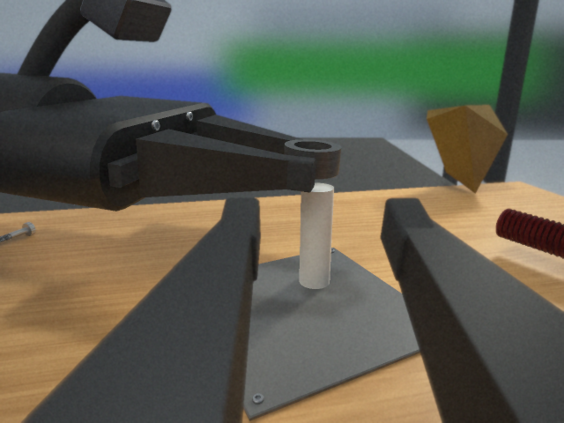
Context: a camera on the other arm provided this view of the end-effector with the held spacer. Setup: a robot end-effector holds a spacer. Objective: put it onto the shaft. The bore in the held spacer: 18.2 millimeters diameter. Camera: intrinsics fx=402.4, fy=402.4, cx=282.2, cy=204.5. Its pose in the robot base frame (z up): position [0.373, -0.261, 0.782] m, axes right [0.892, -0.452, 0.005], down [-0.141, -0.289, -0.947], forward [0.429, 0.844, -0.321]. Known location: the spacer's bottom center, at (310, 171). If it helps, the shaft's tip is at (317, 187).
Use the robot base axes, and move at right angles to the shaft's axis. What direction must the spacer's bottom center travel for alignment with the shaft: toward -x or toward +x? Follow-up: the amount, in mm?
+x, 4.3 mm
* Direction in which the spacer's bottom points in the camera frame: [-0.05, 0.93, 0.35]
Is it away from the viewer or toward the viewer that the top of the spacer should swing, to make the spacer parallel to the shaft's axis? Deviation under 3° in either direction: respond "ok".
ok
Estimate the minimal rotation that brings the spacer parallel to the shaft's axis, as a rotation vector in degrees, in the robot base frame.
[-3, -1, 0]
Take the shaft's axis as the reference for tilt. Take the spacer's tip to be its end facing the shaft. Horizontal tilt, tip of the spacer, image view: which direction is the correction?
Right
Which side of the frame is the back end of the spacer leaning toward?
Right
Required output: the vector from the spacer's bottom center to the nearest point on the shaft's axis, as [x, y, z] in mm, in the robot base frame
[4.3, 0.3, 0.0]
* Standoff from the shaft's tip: 8.8 mm
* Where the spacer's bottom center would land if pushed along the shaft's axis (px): (310, 188)
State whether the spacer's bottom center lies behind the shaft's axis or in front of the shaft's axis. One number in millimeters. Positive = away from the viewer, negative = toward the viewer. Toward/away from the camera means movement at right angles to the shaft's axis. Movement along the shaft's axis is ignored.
-2.5
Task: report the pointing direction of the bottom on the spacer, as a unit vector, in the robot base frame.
[-0.02, 0.05, -1.00]
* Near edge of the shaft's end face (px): (317, 192)
